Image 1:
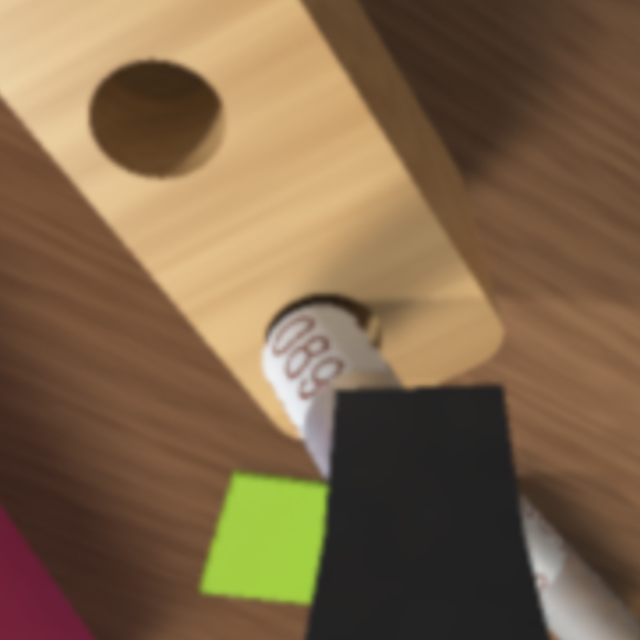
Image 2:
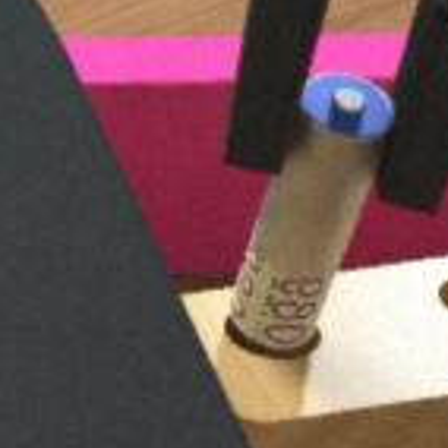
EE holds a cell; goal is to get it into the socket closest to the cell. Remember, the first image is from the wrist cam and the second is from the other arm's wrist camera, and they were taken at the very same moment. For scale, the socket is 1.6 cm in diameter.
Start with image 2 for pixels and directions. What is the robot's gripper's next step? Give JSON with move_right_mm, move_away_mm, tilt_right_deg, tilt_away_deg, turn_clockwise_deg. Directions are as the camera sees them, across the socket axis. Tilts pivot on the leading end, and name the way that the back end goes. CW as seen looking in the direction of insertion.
{"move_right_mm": 0.3, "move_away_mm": -1.5, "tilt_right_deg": -9, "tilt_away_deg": 14, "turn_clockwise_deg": 0}
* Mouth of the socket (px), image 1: (323,340)
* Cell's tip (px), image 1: (313,352)
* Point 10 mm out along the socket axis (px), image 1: (329,387)
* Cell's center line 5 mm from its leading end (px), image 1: (325,369)
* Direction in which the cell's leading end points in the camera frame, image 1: [-0.39, -0.49, 0.78]
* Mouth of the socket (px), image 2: (272,330)
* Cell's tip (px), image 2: (272,315)
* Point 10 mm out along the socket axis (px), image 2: (277,280)
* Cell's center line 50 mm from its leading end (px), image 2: (347,104)
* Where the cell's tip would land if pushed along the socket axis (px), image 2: (271,325)
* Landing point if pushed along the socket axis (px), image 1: (312,343)
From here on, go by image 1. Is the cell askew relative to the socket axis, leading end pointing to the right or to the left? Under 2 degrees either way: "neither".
Left
